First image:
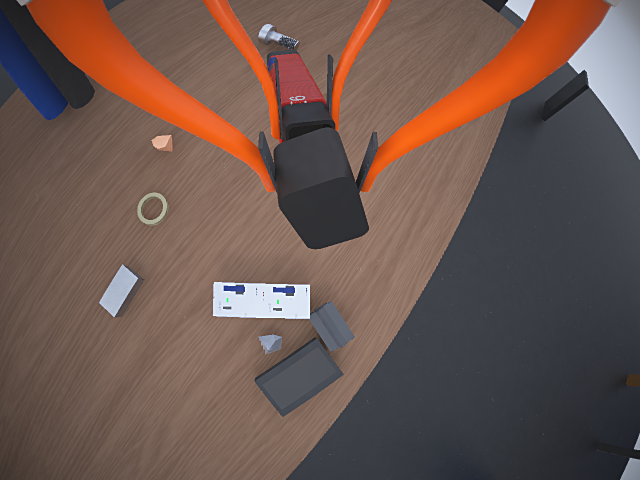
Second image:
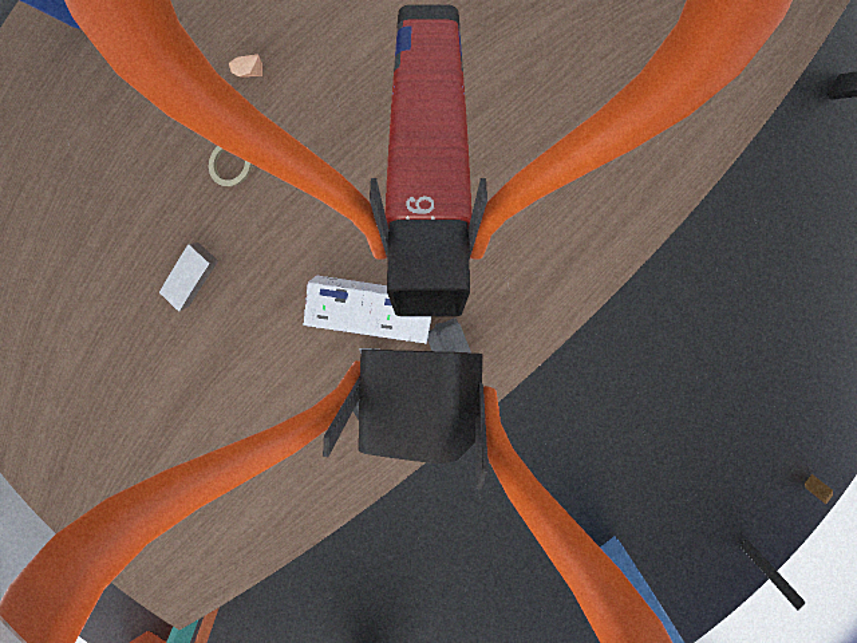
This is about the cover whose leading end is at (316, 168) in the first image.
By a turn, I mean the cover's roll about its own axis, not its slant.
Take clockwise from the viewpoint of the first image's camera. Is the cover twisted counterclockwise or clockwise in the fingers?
counterclockwise
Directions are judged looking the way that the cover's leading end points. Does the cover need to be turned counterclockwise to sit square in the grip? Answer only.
no
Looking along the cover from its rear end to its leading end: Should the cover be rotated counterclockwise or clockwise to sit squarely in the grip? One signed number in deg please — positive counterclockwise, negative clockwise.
-17
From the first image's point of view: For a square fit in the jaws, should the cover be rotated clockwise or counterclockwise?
clockwise
